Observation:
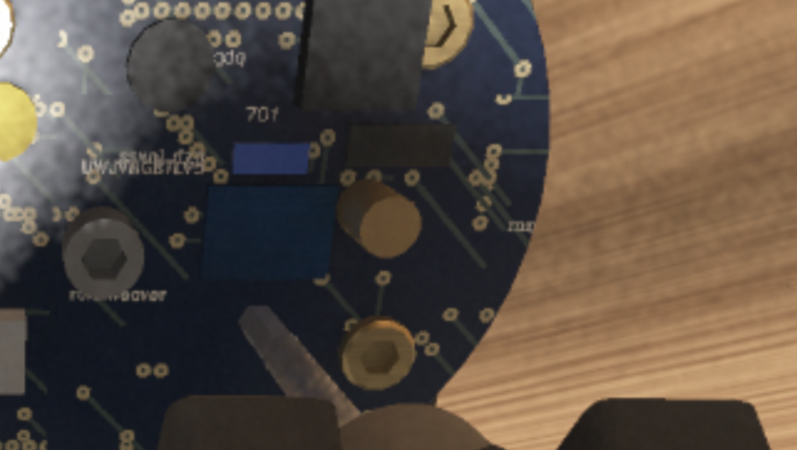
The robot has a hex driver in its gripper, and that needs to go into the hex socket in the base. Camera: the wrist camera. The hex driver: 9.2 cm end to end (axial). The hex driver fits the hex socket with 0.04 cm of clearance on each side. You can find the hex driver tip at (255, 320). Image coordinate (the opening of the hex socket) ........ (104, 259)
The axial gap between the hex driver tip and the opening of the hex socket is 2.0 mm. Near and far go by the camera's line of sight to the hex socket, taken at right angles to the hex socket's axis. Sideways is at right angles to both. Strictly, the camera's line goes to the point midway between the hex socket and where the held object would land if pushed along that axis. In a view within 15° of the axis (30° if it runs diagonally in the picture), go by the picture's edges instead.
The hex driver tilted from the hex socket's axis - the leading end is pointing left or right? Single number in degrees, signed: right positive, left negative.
-1.4

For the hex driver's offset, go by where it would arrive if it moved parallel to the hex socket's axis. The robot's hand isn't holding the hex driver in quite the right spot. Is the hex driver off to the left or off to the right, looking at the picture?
It's off to the right.

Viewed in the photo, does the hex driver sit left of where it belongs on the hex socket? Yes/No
No

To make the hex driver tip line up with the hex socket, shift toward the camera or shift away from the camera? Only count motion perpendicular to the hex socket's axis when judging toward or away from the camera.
Toward

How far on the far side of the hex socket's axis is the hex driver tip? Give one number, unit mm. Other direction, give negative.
+10.4

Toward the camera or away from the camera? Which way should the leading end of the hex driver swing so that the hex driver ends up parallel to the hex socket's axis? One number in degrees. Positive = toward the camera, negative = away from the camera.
+1.4

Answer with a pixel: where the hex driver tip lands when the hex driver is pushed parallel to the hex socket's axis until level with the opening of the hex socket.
(251, 313)

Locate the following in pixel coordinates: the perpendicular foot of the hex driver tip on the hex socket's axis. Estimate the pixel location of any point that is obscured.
(106, 265)
